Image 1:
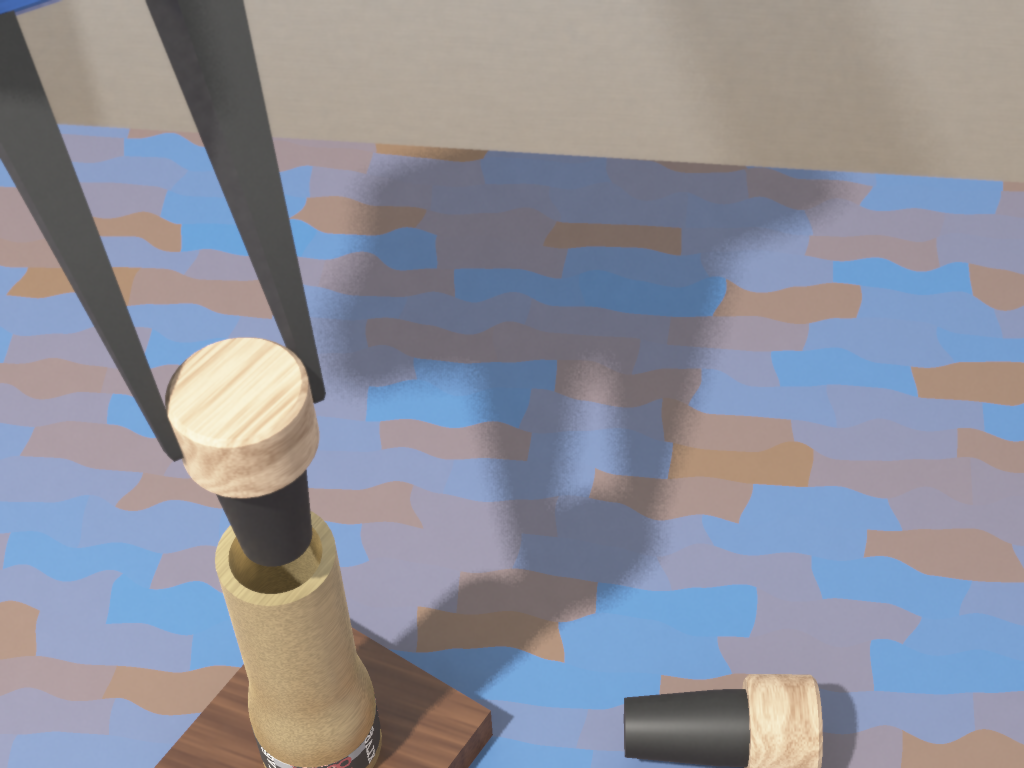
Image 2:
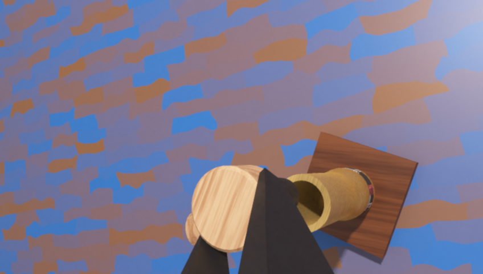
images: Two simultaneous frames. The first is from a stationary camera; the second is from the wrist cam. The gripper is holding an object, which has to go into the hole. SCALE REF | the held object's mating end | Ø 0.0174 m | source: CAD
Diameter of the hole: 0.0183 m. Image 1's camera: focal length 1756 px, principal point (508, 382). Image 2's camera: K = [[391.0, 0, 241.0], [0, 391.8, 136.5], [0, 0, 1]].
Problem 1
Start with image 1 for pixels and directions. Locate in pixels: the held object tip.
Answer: (276, 536)
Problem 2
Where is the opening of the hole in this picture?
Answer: (275, 553)
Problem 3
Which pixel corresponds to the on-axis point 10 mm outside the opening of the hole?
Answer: (268, 525)
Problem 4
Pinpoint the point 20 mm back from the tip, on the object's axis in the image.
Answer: (258, 472)
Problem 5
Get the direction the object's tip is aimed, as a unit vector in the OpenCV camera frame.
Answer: [0.06, 0.64, 0.76]
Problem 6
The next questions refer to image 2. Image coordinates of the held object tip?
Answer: (282, 195)
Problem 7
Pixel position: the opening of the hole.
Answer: (302, 203)
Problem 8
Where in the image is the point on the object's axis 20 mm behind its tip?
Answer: (260, 201)
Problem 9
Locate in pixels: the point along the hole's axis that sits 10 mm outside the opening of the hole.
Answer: (292, 205)
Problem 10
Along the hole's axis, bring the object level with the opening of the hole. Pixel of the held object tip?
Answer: (294, 193)
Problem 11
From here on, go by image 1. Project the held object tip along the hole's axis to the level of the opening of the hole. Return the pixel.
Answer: (285, 572)
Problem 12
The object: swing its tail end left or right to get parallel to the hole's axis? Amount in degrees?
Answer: 1.1 deg right
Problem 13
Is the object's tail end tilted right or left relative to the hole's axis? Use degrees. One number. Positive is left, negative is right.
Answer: 1.1
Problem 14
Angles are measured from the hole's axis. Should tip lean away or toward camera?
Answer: away
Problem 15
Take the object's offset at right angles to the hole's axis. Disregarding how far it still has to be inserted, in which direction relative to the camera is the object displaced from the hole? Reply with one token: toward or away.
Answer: toward
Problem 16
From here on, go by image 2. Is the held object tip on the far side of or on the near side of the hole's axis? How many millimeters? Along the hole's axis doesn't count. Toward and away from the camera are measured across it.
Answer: 2.4 mm to the far side
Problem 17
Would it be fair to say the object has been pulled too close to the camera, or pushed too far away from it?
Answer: pushed
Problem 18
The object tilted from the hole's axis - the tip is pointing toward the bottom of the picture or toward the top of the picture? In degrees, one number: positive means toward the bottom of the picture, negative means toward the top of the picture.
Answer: -1.4
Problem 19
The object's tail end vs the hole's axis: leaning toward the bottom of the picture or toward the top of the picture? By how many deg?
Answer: 1.4 deg down
